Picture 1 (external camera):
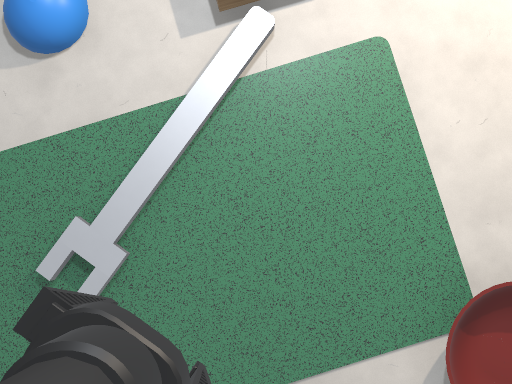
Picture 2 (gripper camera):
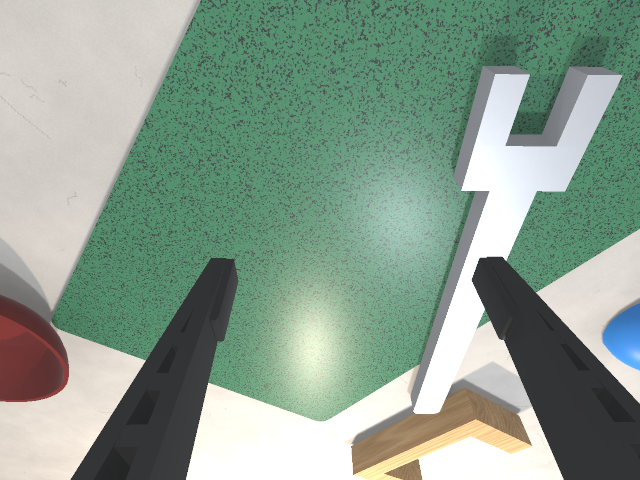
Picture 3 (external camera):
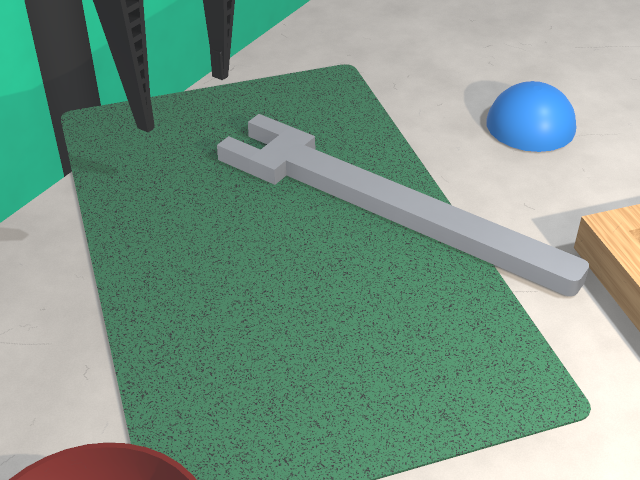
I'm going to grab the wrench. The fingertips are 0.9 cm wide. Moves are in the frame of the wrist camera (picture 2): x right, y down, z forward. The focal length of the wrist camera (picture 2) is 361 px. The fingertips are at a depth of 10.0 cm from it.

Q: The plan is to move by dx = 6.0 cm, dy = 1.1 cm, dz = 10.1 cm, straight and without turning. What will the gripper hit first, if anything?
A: Nothing

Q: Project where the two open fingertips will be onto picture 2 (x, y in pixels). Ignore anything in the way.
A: [385, 274] and [504, 273]
